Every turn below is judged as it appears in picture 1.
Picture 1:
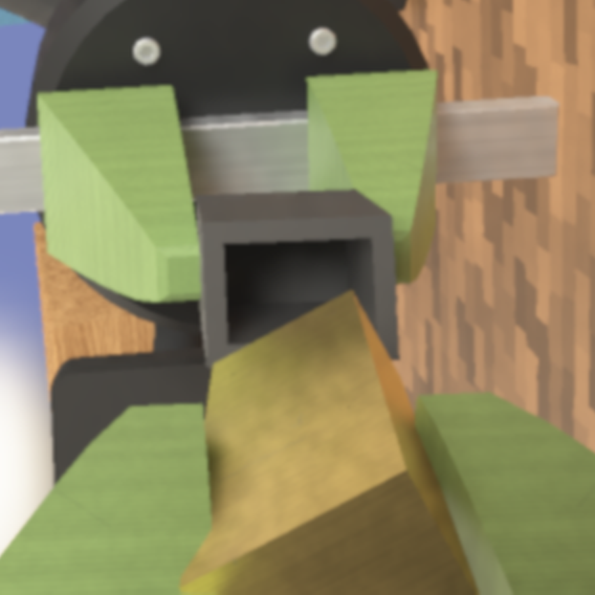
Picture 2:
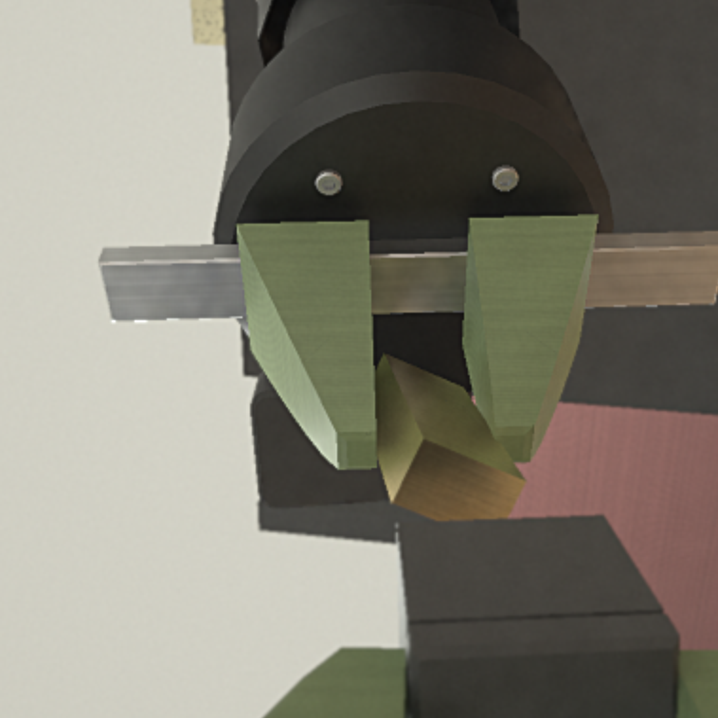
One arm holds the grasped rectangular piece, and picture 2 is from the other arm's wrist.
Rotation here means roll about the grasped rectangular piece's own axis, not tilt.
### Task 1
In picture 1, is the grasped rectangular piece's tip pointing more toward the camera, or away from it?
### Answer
away

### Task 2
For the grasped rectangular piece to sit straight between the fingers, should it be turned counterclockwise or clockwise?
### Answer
clockwise

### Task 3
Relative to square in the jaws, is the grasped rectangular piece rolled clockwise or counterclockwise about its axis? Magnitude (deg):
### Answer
counterclockwise, 27.0 degrees
